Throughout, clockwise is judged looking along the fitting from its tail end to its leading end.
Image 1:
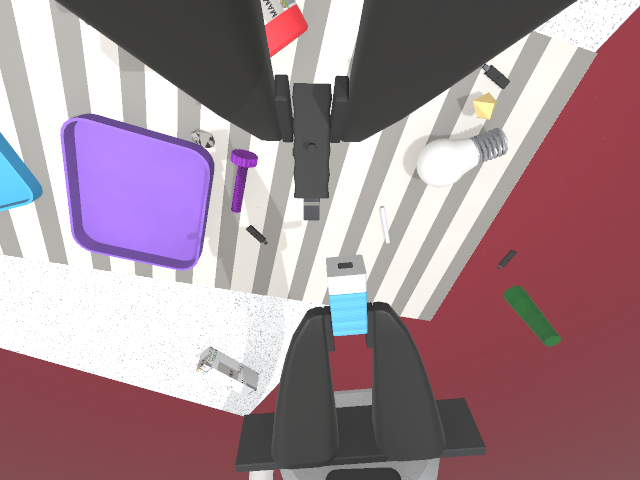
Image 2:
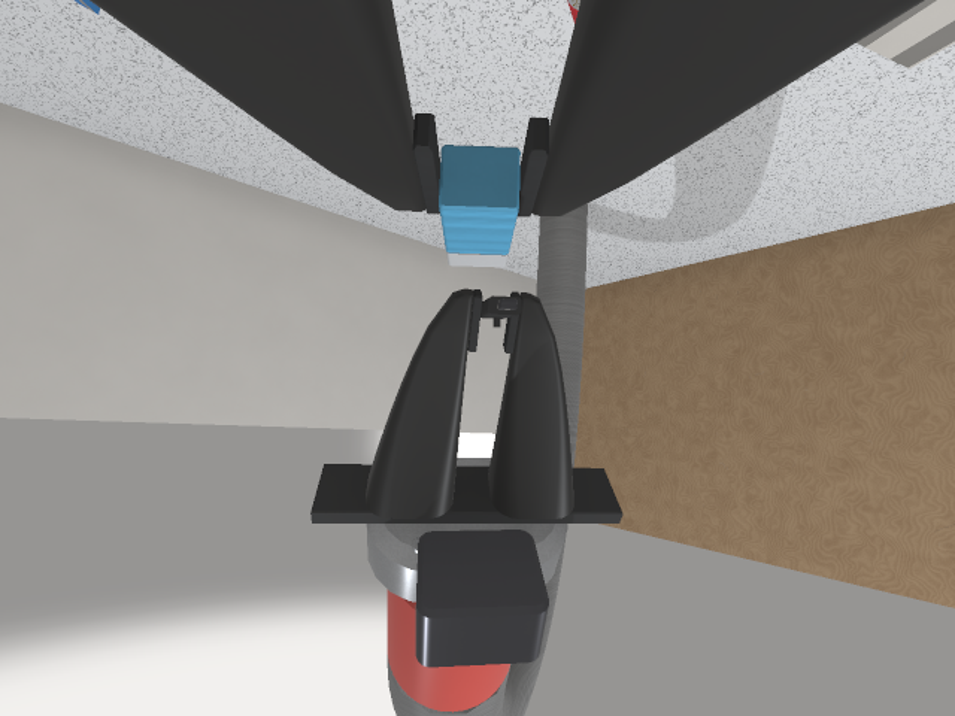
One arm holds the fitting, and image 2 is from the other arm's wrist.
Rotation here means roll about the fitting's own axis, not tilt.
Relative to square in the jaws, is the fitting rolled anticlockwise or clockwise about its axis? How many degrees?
0°
